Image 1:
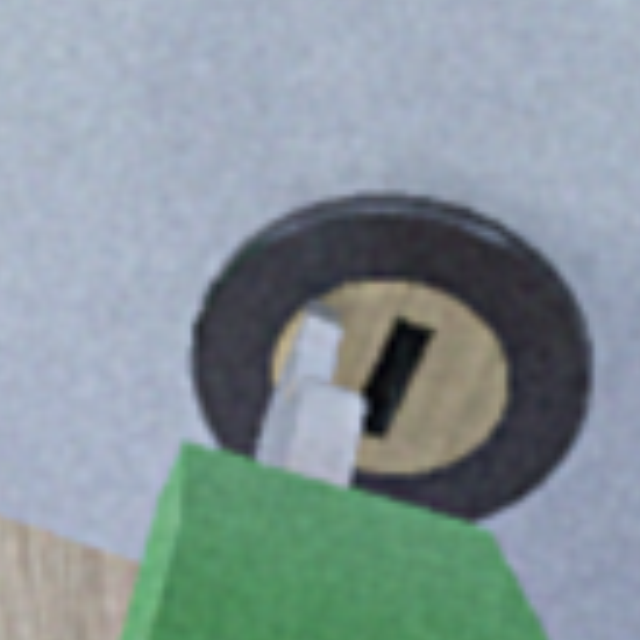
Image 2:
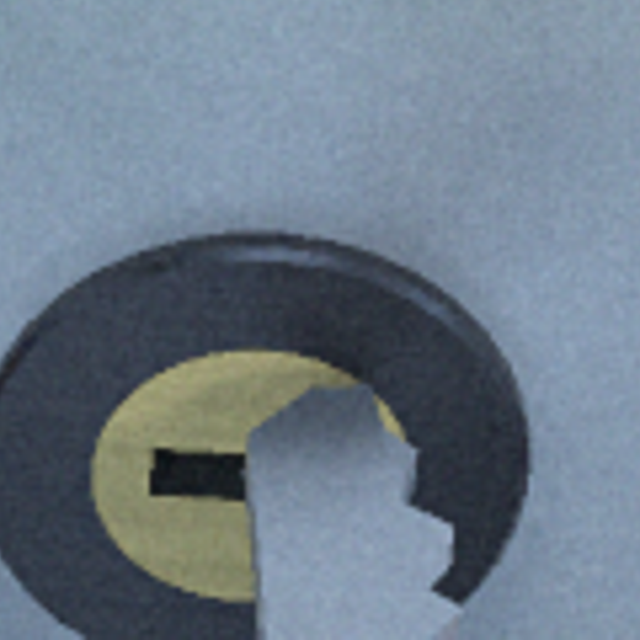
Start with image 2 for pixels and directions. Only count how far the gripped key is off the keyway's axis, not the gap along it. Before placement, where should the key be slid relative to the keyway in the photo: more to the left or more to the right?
It should be slid more to the left.
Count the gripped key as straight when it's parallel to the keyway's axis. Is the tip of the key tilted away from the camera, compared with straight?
Yes
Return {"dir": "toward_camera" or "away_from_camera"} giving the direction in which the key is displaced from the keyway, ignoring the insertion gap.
{"dir": "toward_camera"}
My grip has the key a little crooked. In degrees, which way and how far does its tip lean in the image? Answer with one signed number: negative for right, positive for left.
8°
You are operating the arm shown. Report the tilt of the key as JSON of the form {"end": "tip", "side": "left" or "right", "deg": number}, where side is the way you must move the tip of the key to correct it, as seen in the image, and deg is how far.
{"end": "tip", "side": "right", "deg": 8}
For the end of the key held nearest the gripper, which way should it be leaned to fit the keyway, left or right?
left
